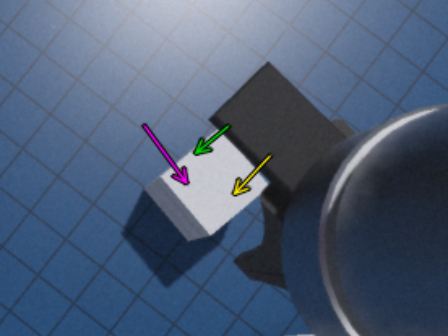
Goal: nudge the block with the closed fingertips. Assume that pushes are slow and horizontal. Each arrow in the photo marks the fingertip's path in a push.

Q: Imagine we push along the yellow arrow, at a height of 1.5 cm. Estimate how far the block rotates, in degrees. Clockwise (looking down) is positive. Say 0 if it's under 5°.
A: 11
